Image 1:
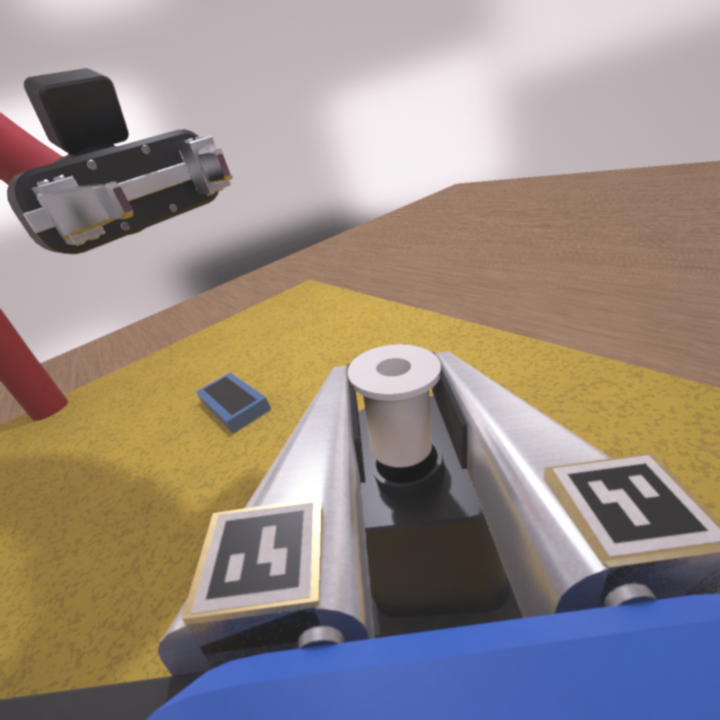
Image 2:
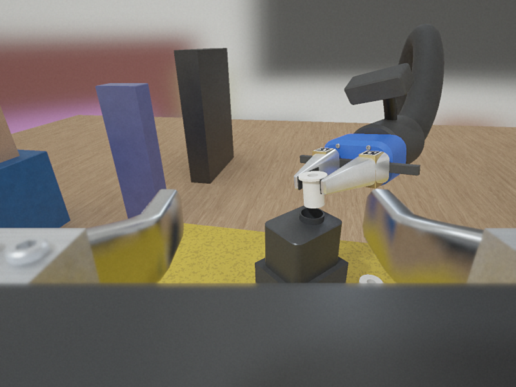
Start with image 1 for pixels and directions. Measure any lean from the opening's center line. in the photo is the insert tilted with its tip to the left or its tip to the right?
left
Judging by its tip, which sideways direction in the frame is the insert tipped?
Left
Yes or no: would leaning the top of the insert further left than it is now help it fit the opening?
yes
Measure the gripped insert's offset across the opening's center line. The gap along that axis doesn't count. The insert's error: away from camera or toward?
Toward the camera.
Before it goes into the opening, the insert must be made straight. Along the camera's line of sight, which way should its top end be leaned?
Away from the camera
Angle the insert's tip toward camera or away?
toward
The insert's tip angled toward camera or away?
away
